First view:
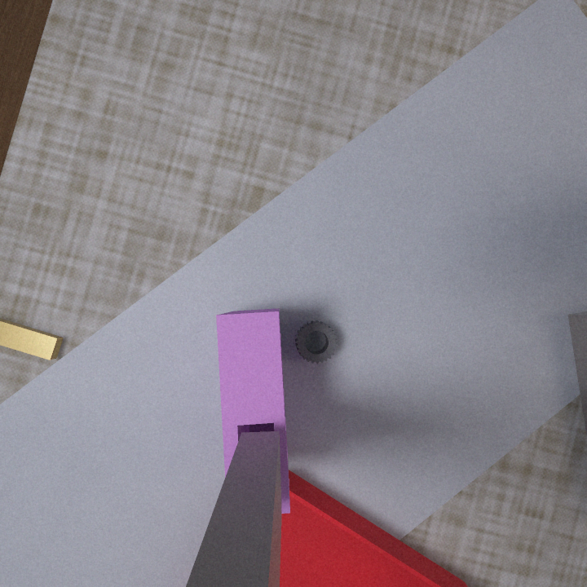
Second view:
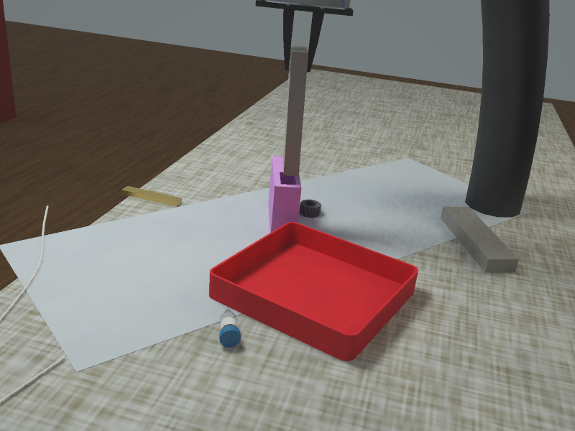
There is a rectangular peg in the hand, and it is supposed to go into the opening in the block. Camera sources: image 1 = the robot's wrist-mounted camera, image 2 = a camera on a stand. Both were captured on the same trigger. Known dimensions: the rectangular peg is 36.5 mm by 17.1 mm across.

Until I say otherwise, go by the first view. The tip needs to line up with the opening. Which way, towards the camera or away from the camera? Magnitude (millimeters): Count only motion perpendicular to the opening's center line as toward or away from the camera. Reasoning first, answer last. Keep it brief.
The first view: tip at (261, 472), opening at (257, 462)
The second view: tip at (290, 169), opening at (287, 178)
Let g be the gap along the axis, d the offset away from the first view's camera, and s the offset to the right in the first view
s ≈ 2.4 mm
In the first view it looks 3.8 mm out along the axis: 0.4 g + 0.92 d - 0.01 s = 3.8
In the second view it looks 10.1 mm out along the axis: 0.93 g - 0.37 d - 0.04 s = 10.1
Solving: g = 10.8 mm, d = -0.5 mm
Final answer: away, 0.5 mm
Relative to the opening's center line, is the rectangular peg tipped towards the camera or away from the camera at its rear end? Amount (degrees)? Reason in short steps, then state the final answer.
Tip at (261, 472)
50 mm back along its center line: (250, 544)
If it were straight, that would be at (253, 546)
The difference has a component of 0.7 px towards the camera
At about 3.2 px/mm, that's 0.7 / 3.2 = 0.2 mm
Its rear end leans asin(0.2 / 50) = 0° that way
Final answer: 0 degrees
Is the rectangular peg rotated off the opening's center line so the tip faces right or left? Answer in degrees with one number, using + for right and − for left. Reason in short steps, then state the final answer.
Tip at (261, 472)
50 mm back along its center line: (250, 544)
If it were straight, that would be at (253, 546)
The difference has a component of 3.4 px left
At about 3.16 px/mm, that's 3.4 / 3.16 = 1.1 mm
Its rear end leans asin(1.1 / 50) = 1° that way, so its tip points right
Final answer: +1
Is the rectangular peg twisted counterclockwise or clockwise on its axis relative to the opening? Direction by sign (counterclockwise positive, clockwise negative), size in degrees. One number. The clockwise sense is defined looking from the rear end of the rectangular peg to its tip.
-2
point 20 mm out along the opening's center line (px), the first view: (254, 483)
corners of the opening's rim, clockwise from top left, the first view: (237, 425), (273, 422), (278, 499), (241, 502)
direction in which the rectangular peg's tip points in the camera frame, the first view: [-0.01, 0.02, 1.00]
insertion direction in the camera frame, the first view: [-0.03, 0.02, 1.00]
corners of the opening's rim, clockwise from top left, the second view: (279, 171), (294, 172), (296, 185), (280, 184)
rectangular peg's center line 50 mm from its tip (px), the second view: (293, 127)
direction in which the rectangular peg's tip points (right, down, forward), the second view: [-0.06, 0.90, 0.43]
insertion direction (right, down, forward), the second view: [-0.09, 0.90, 0.43]
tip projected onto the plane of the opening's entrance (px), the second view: (289, 178)
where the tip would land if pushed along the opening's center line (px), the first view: (262, 462)
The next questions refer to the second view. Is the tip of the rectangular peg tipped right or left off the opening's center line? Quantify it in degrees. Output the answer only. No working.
right, 1 degree
